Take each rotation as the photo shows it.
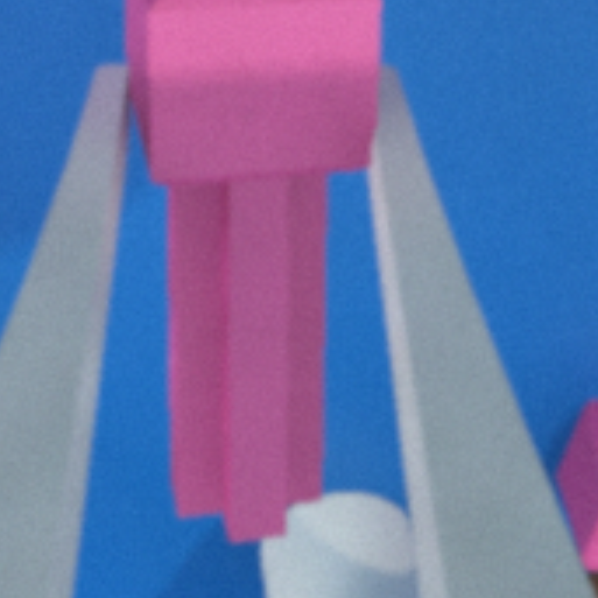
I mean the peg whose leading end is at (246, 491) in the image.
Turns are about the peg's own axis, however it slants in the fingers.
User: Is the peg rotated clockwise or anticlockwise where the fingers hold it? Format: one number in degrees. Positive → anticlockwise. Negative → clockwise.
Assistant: 10
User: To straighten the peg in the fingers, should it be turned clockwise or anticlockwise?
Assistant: Clockwise
